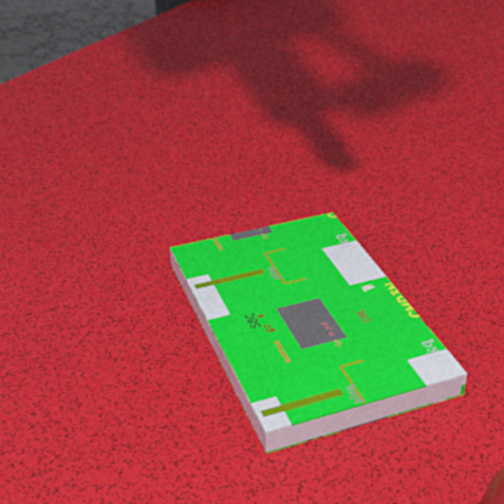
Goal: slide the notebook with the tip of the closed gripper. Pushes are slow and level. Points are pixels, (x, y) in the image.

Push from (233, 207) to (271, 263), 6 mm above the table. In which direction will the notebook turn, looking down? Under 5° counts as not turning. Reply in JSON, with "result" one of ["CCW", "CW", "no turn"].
{"result": "no turn"}

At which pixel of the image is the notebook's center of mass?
(304, 314)

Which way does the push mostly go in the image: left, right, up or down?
down
